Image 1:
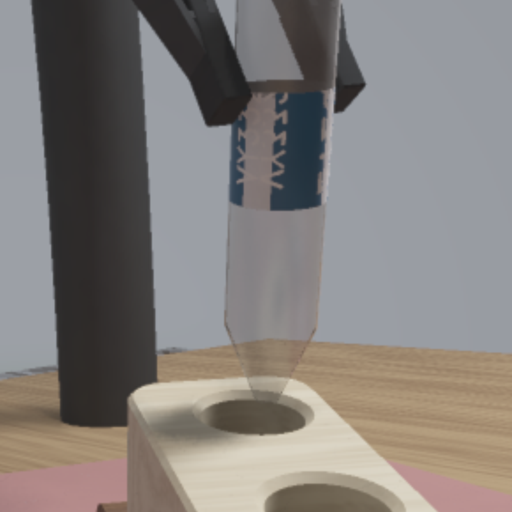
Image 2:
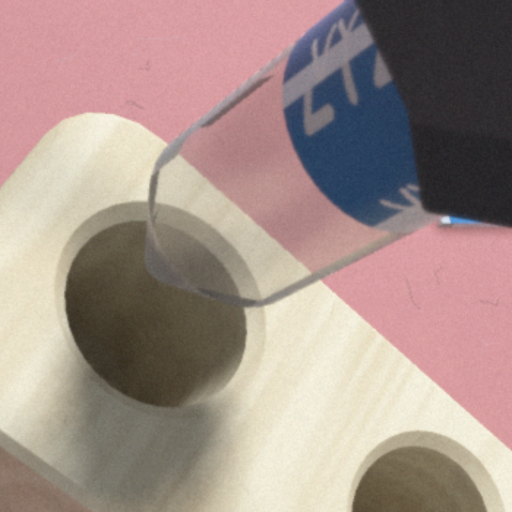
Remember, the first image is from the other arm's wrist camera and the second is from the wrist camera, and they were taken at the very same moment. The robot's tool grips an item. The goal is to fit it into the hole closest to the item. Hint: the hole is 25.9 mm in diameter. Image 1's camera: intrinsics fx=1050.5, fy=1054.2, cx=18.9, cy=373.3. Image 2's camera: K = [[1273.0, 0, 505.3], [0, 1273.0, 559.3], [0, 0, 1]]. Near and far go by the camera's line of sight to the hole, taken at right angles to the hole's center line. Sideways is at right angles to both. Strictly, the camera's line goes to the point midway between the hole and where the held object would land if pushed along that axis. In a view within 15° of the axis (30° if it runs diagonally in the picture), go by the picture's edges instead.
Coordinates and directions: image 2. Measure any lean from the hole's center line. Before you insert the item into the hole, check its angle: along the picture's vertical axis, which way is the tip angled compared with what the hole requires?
Up
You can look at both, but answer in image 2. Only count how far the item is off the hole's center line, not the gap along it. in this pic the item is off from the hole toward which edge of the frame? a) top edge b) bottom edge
a
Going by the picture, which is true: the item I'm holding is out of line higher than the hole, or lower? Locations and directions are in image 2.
higher
